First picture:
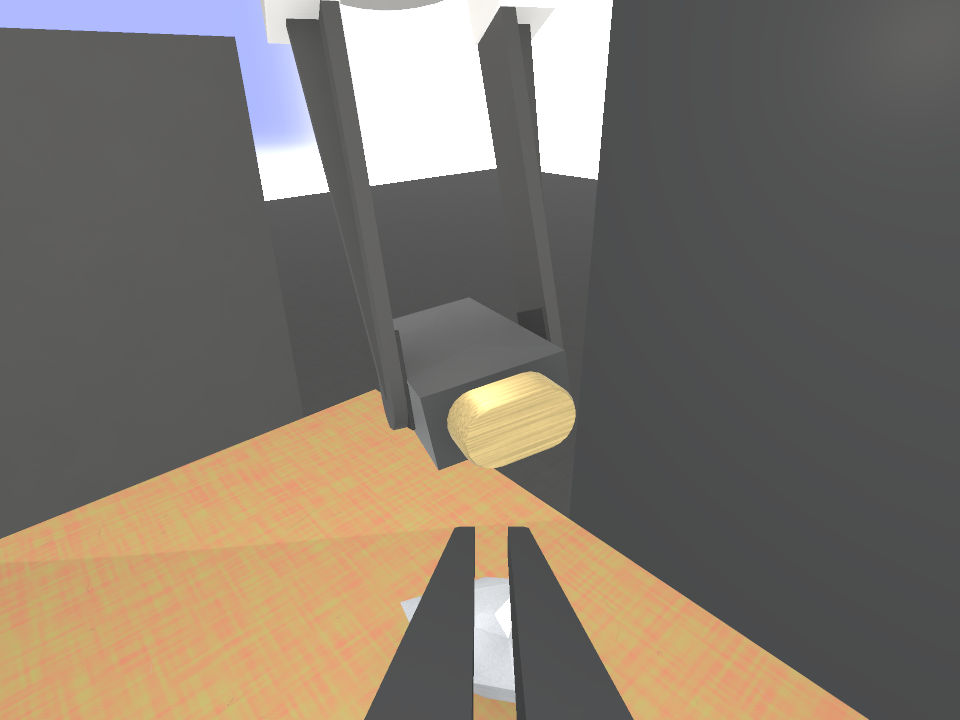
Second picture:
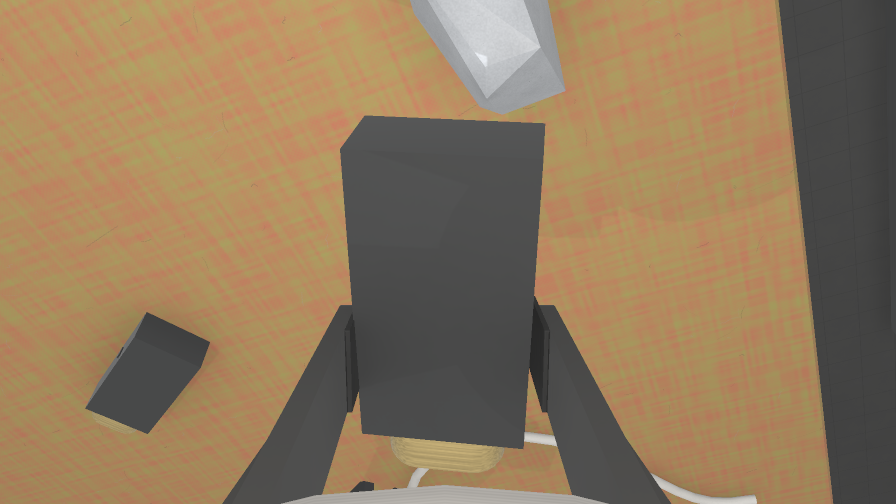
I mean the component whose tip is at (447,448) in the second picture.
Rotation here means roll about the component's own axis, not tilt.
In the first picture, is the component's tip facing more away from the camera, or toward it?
Toward

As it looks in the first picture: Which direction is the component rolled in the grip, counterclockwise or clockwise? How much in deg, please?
Counterclockwise, 7.7 degrees
